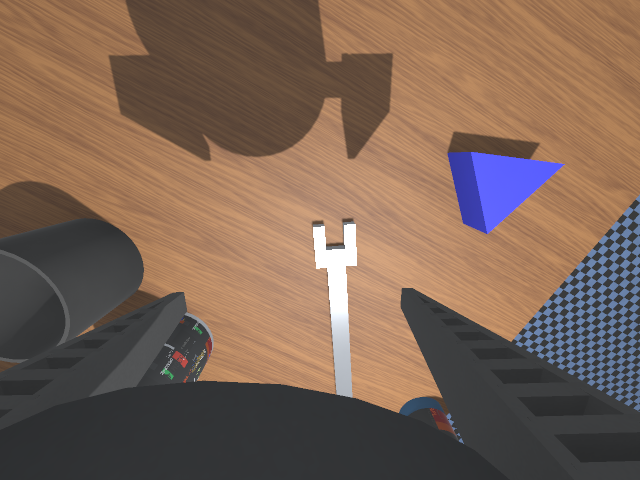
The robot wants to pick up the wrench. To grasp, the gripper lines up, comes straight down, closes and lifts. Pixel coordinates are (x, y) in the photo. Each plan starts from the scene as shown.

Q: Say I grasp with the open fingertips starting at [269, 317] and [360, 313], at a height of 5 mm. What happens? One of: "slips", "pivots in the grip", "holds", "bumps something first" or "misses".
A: holds

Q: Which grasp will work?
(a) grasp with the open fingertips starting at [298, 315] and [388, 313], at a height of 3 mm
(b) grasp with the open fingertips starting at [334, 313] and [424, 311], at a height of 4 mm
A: (a)

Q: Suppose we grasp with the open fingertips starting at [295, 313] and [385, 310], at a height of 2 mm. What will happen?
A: It's held firmly, and lifts cleanly.
